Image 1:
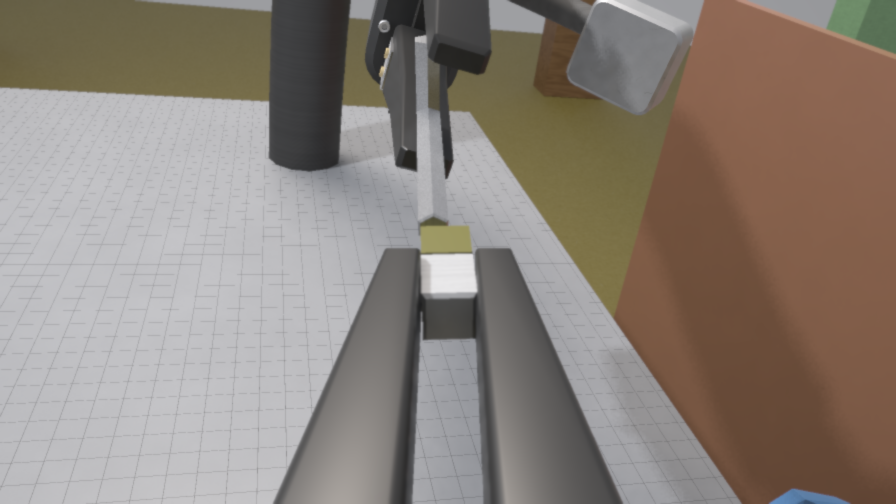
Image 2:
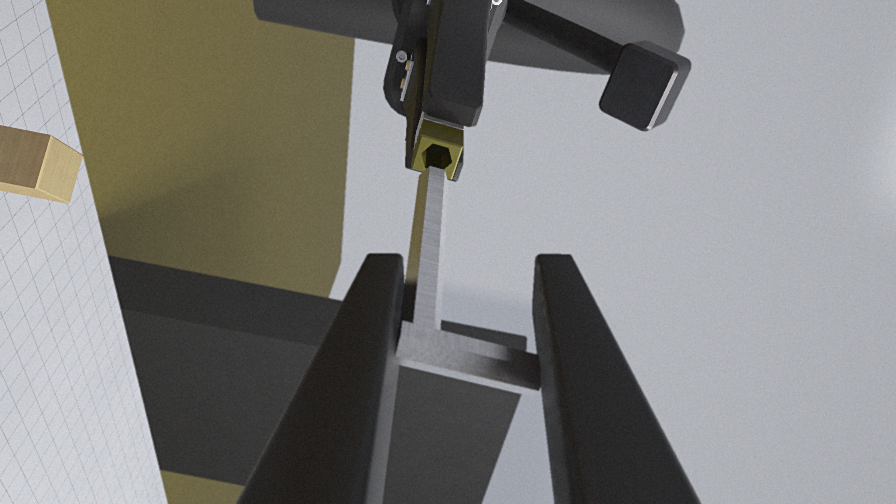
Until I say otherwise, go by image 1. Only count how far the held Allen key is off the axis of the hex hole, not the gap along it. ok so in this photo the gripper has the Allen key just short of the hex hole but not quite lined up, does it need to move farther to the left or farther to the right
farther to the right
